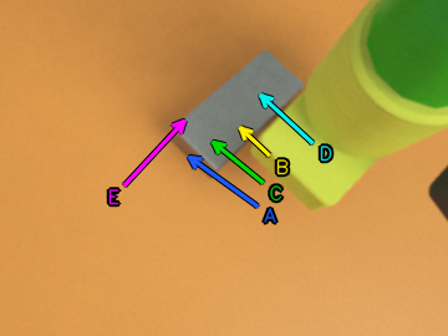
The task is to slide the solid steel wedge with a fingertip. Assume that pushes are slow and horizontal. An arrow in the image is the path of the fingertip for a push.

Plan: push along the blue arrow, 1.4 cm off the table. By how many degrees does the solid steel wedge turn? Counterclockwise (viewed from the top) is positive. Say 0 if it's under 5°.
-24
